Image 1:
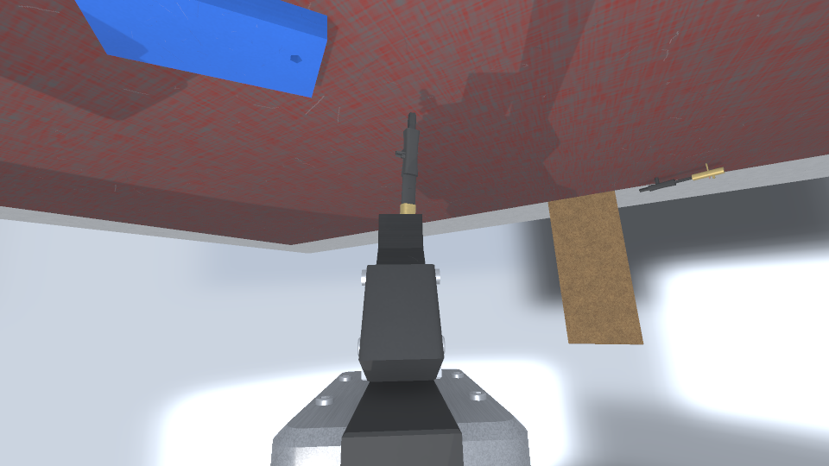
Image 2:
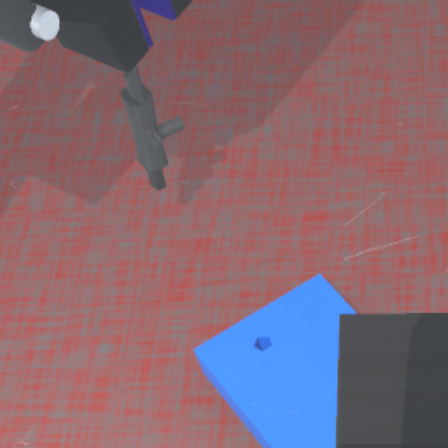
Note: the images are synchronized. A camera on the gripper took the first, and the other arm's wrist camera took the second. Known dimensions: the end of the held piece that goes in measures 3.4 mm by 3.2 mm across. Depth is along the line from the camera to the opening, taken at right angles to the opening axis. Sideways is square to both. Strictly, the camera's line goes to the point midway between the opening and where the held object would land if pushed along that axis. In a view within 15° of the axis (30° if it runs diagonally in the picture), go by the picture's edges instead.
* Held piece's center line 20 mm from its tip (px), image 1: (410, 161)
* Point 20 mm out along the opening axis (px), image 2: (243, 282)
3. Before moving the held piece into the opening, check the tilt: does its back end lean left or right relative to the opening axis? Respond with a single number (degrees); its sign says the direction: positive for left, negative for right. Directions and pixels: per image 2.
-5
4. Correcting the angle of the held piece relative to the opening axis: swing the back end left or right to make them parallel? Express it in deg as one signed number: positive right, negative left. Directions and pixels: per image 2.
-5
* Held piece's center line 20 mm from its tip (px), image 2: (142, 116)
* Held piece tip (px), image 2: (159, 184)
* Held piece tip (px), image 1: (412, 114)
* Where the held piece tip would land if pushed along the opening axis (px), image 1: (411, 94)
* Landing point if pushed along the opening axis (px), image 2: (169, 212)
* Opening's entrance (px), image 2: (263, 343)
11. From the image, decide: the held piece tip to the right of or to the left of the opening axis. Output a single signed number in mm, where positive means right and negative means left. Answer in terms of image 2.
-9
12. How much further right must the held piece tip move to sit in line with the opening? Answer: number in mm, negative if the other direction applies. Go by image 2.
+9
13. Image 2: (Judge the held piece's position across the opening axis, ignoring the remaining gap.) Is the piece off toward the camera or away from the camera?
away from the camera
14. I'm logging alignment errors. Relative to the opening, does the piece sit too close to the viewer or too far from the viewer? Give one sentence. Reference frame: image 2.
It sits too far from the viewer.
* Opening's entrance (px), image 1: (295, 58)
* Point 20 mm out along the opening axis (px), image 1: (295, 113)
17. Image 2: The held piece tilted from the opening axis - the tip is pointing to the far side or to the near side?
Far side
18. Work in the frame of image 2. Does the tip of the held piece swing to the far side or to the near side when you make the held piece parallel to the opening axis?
Near side
